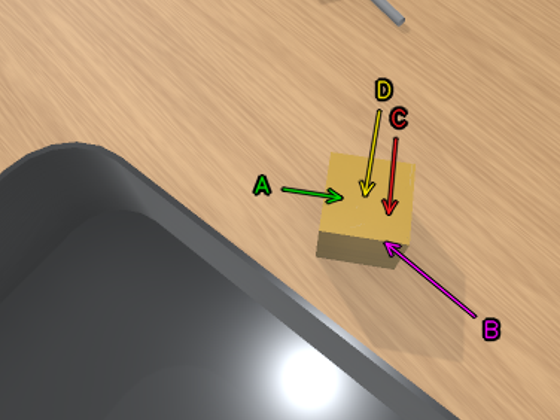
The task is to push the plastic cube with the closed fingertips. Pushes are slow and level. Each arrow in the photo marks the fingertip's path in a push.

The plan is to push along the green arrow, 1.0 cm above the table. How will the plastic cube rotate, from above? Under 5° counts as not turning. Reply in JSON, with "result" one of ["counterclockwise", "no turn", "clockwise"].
{"result": "clockwise"}
